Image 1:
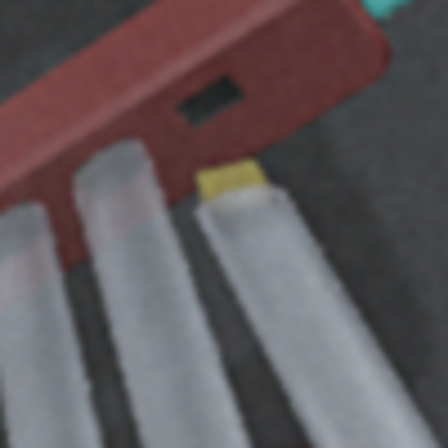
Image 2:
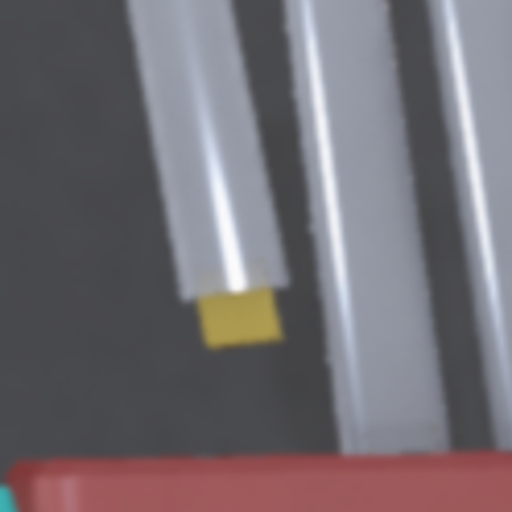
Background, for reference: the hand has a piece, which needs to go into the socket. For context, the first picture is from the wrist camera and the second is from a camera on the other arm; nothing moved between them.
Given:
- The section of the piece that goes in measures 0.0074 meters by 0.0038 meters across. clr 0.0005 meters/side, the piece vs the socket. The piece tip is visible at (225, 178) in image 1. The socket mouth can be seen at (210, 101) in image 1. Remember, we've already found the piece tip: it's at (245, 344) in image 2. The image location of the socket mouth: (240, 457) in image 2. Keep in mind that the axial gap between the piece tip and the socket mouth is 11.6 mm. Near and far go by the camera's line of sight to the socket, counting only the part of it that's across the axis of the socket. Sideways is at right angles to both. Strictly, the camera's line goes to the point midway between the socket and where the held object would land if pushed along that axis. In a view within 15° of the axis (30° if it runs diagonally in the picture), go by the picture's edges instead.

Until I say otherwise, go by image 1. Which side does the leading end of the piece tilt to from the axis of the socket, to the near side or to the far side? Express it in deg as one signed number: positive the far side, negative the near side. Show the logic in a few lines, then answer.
If it were straight, the piece would be seen about 38° from end-on
It's seen about 42° from end-on
Its rear end leans 42 - 38 = 4° to the far side, so its leading end points to the near side
Answer: -4
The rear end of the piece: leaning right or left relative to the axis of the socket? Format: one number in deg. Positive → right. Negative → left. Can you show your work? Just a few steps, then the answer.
Leading end at (225, 178)
30 mm back along its center line: (317, 343)
If it were straight, that would be at (293, 339)
The difference has a component of 21.1 px right
At about 9.3 px/mm, that's 21.1 / 9.3 = 2.3 mm
Its rear end leans asin(2.3 / 30) = 4° that way, so its leading end points left
Answer: 4
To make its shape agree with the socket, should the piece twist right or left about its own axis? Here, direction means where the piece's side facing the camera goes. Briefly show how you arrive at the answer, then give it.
Across its leading end, its midline runs from (197, 185) to (254, 171)
Matched to the socket, that would run from (201, 195) to (250, 162)
So it's rolled about 26° right
Answer: Left
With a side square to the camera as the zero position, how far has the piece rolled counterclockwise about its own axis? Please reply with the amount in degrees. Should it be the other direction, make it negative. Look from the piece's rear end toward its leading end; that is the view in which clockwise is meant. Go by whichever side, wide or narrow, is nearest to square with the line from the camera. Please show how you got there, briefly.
Across its leading end, its midline runs from (197, 185) to (254, 171)
Square to the camera, that would run from (199, 192) to (252, 165)
So it's rolled about 17° clockwise
Answer: -17
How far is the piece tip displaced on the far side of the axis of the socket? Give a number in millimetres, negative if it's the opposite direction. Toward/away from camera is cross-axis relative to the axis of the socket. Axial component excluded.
3.6
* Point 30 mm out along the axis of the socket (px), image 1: (272, 243)
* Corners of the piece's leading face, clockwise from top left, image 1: (195, 174), (253, 160), (255, 183), (199, 197)
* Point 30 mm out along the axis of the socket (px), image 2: (210, 170)
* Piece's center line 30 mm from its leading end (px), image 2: (193, 79)
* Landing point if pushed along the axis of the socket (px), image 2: (257, 456)
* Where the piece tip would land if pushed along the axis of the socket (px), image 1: (204, 127)
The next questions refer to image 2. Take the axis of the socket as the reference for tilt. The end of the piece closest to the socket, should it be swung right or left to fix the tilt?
It should be swung left.
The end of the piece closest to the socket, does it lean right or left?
It leans right.
